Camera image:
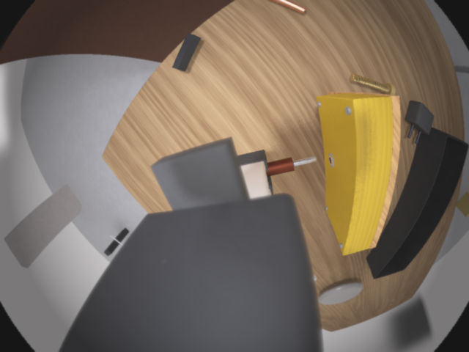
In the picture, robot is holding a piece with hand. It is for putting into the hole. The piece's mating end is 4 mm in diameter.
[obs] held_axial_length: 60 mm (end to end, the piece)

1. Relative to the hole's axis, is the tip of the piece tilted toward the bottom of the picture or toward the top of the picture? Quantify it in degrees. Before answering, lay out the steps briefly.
Tip at [316, 158]
30 mm back along its center line: [276, 167]
If it were straight, that would be at [276, 166]
The difference has a component of 1.5 px toward the bottom of the picture
At about 1.4 px/mm, that's 1.5 / 1.4 = 1.1 mm
Its back end leans asin(1.1 / 30) = 2° that way, so its tip points toward the top of the picture
Answer: up, 2°
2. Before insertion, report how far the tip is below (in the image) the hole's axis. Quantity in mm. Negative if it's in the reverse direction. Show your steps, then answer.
Tip at [316, 158], hole at [330, 160]
Gap along the axis ≈ 9.4 mm
Pushed straight in, it lands at [328, 156]
Its miss has a component of 4.4 px toward the top of the picture
Scale that way ≈ 1.42 px/mm
Offset = 4.4 / 1.42 = 3.1 mm
Answer: -3.1
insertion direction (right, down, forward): [0.94, -0.18, -0.28]
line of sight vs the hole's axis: 73°
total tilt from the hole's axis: 2°
